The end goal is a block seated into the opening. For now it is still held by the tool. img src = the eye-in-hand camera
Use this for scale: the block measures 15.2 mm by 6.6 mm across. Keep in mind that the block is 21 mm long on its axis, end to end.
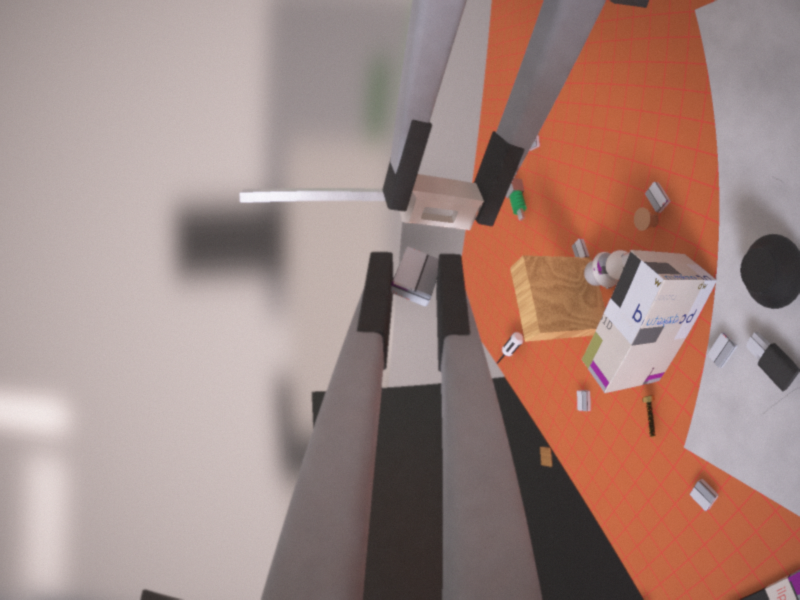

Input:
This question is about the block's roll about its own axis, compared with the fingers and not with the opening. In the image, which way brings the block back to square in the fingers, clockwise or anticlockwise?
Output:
anticlockwise

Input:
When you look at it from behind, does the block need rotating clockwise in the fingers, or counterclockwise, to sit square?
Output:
counterclockwise

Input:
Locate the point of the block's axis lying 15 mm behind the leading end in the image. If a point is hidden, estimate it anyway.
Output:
(413, 283)

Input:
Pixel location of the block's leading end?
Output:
(422, 257)

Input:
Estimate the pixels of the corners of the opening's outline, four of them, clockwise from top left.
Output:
(424, 206), (458, 211), (453, 223), (420, 219)

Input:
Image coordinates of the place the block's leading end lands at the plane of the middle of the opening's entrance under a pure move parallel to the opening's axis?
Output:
(414, 220)

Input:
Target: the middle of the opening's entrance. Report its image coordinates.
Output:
(439, 215)

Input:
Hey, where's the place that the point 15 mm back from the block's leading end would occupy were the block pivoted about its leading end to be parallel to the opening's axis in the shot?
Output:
(429, 286)

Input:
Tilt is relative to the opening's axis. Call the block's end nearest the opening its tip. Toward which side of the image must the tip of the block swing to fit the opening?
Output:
Left

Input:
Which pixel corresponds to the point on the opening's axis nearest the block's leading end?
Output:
(450, 252)

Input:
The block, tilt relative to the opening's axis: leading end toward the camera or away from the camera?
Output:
away

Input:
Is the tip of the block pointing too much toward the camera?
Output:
No

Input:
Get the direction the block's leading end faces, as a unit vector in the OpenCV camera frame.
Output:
[0.27, -0.71, 0.65]

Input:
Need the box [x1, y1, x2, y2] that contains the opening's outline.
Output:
[420, 206, 458, 223]
